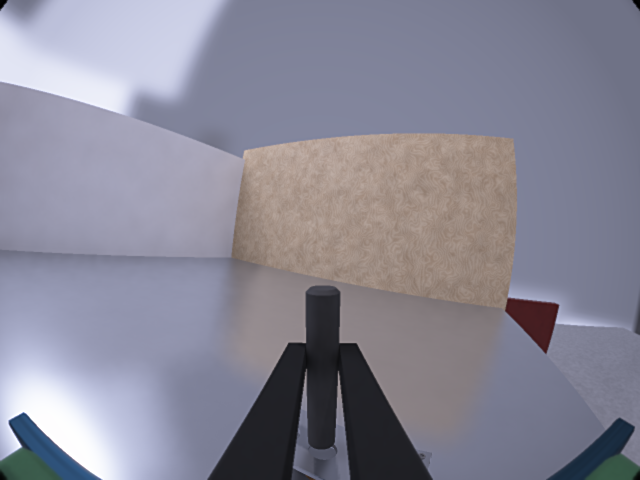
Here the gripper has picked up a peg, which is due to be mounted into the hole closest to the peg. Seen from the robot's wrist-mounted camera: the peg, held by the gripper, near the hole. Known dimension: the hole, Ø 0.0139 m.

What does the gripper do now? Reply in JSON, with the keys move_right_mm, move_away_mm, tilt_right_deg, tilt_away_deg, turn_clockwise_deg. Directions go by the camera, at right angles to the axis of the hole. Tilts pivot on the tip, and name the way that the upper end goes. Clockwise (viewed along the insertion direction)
{"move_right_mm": 1.5, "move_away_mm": -1.9, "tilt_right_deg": 7, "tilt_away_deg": 1, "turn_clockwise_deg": 0}
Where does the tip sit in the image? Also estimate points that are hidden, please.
[321, 442]
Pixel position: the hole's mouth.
[323, 449]
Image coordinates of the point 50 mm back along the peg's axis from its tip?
[322, 358]
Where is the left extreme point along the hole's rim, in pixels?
[308, 447]
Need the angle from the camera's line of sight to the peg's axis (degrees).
42.7 degrees
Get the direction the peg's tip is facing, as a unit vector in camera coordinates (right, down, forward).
[-0.01, 1.00, 0.00]
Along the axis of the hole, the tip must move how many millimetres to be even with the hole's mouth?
3.5 mm
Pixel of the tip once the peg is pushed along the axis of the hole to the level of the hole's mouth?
[320, 446]
